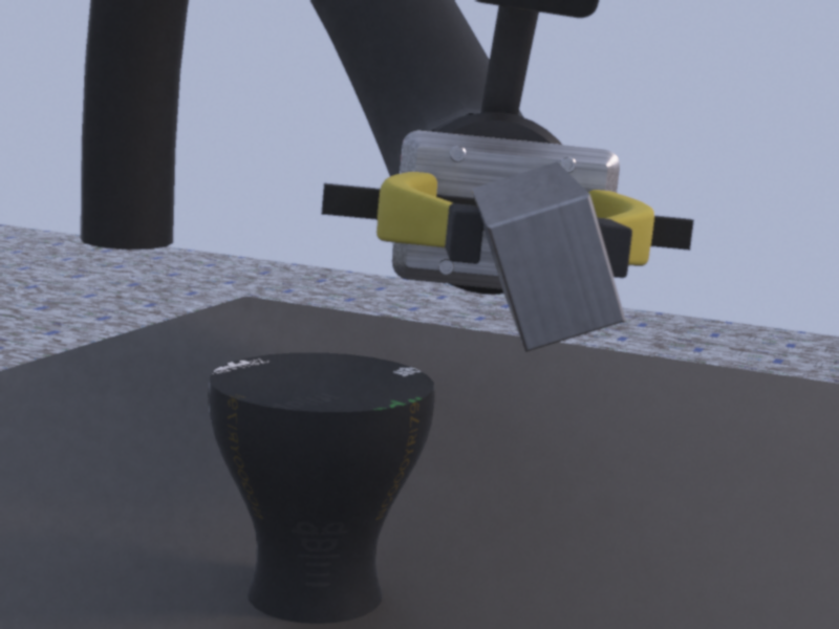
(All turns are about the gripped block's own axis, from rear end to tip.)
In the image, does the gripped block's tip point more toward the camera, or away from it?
Toward

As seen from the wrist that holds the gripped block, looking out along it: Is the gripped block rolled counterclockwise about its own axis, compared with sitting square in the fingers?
No

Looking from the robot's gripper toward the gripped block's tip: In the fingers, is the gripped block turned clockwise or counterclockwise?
Clockwise
